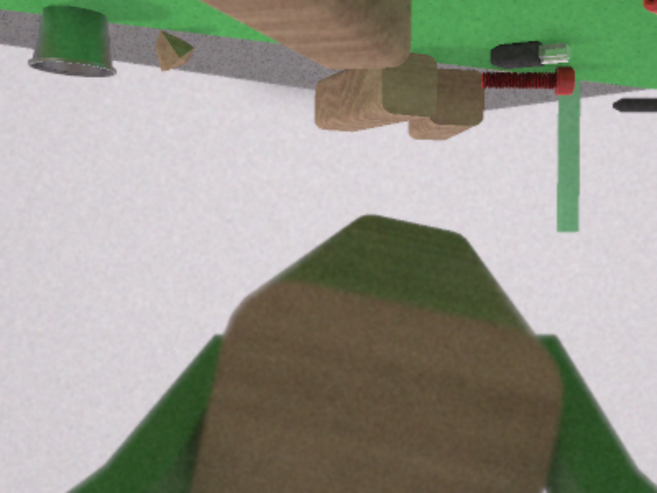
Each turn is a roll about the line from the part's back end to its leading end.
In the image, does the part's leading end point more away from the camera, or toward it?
Away

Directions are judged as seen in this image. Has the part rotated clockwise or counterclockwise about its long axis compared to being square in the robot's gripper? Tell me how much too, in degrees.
Clockwise, 12.2 degrees
